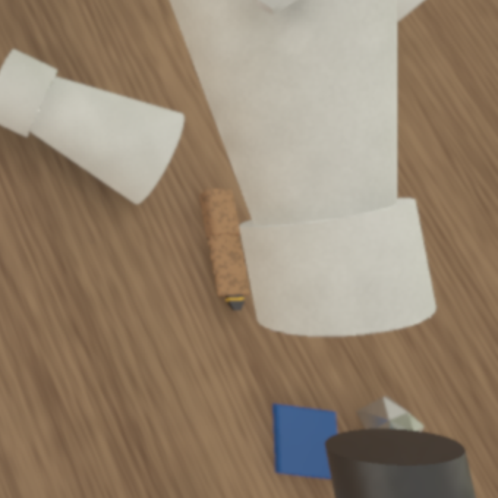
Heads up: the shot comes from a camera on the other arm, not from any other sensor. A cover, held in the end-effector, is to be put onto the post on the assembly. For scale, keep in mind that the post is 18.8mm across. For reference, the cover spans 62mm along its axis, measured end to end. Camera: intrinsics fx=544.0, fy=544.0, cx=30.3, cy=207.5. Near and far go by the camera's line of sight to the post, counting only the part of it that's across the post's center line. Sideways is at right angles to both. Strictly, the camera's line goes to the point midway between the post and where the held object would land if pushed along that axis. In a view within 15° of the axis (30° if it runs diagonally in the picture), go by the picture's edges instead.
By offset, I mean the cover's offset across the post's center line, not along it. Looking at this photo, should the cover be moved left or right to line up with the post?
It should be moved right.
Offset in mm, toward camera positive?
2.5 mm
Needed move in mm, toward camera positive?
-2.5 mm
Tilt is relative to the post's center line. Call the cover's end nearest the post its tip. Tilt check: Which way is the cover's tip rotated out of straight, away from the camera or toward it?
The tip is rotated 9° away from the camera.
